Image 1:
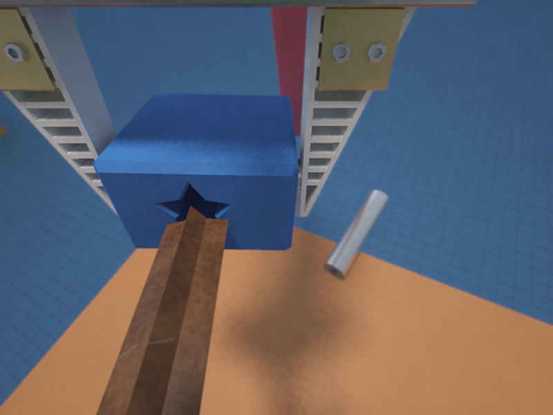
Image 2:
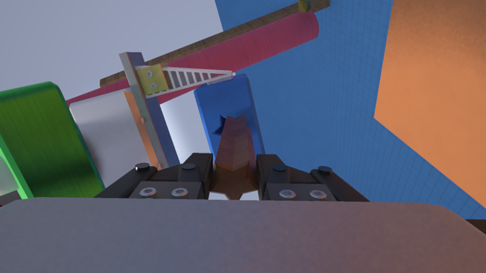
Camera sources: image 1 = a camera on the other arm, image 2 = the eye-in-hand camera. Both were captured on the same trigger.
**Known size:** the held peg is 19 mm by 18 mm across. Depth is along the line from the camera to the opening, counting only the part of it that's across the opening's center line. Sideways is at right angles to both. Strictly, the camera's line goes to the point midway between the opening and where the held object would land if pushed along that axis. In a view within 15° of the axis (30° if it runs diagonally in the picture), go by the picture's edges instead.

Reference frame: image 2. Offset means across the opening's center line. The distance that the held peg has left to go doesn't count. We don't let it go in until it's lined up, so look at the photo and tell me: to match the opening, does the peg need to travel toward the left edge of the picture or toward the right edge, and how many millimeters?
Toward the left edge, 4.5 mm
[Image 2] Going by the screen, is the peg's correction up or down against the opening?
The correction is down on the screen.
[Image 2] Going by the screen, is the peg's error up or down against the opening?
The error is up on the screen.
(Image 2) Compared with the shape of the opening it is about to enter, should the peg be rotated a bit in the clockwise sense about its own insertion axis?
Yes
